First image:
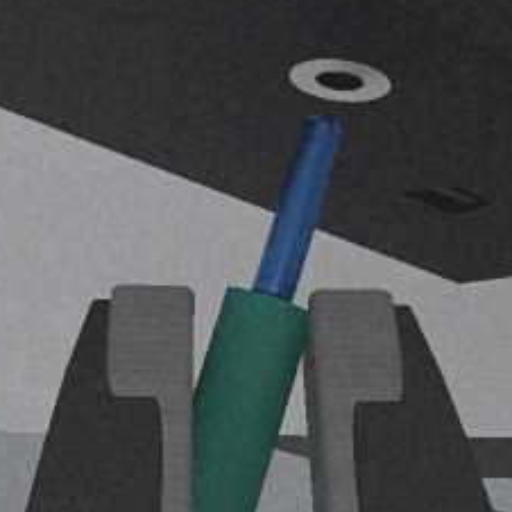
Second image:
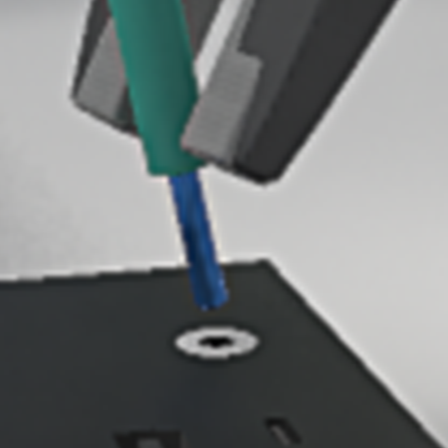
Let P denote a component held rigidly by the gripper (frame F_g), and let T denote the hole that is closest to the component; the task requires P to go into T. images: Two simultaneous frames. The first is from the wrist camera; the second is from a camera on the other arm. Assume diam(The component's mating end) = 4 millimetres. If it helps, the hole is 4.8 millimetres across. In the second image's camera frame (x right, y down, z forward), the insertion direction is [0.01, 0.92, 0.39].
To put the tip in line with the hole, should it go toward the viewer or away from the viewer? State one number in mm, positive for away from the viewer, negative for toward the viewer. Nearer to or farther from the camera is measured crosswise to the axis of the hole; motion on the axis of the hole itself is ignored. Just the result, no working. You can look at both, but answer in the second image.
-0.7
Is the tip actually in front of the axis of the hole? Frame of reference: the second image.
No
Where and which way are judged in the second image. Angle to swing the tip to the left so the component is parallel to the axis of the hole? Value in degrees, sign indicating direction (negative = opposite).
+11
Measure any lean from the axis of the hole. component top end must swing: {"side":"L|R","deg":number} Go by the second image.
{"side":"R","deg":11}
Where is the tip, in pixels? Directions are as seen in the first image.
(325, 121)
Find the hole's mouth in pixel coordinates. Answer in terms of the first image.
(339, 80)
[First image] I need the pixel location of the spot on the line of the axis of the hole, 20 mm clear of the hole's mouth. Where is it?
(315, 280)
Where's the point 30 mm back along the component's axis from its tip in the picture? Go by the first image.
(230, 430)
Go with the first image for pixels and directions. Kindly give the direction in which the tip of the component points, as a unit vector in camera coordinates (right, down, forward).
[0.31, -0.91, 0.27]
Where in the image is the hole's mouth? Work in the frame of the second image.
(216, 342)
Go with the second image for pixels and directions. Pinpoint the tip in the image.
(212, 305)
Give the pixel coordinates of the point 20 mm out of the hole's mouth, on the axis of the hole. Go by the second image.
(214, 186)
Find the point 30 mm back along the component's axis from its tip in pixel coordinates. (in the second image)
(160, 69)
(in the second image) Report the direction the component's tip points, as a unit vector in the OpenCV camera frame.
[0.21, 0.91, 0.36]
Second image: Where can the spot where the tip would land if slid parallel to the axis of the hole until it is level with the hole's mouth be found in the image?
(212, 340)
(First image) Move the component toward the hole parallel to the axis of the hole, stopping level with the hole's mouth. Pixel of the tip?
(331, 78)
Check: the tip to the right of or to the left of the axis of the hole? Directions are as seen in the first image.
Left
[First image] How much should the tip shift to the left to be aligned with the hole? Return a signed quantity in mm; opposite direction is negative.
-0.9
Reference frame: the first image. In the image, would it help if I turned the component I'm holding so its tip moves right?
No
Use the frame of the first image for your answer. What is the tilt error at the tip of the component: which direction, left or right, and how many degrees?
Right, 10°
